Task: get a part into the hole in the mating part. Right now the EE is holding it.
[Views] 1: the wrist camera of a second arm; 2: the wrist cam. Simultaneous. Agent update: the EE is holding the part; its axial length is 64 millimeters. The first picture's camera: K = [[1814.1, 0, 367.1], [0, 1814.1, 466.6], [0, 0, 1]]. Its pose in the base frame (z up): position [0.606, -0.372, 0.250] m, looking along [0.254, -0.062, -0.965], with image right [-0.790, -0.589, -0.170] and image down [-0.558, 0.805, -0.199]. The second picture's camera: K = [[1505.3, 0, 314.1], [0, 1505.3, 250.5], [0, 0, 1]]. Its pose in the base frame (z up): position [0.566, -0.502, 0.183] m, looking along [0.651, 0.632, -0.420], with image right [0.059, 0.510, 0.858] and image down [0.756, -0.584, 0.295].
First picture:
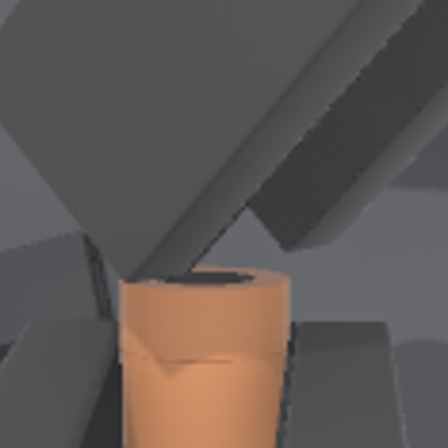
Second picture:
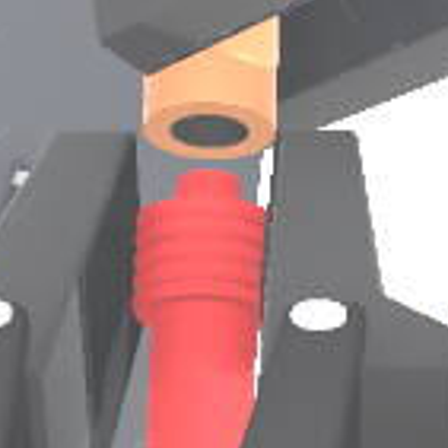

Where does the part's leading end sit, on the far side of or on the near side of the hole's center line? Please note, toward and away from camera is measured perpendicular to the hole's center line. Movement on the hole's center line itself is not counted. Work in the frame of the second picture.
far side
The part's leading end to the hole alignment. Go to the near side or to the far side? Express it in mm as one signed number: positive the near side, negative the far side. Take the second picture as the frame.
2
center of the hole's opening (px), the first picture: (204, 277)
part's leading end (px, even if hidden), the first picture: (182, 217)
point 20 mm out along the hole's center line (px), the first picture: (202, 57)
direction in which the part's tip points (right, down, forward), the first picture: [-0.01, 0.97, 0.24]
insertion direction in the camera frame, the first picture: [-0.01, 0.97, 0.24]
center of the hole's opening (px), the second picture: (209, 131)
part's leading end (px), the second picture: (208, 182)
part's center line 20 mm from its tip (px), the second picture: (203, 343)
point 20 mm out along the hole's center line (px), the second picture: (204, 291)
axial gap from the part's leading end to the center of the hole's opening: 5 mm
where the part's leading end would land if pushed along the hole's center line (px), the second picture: (210, 140)
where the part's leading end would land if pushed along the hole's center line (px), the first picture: (183, 275)
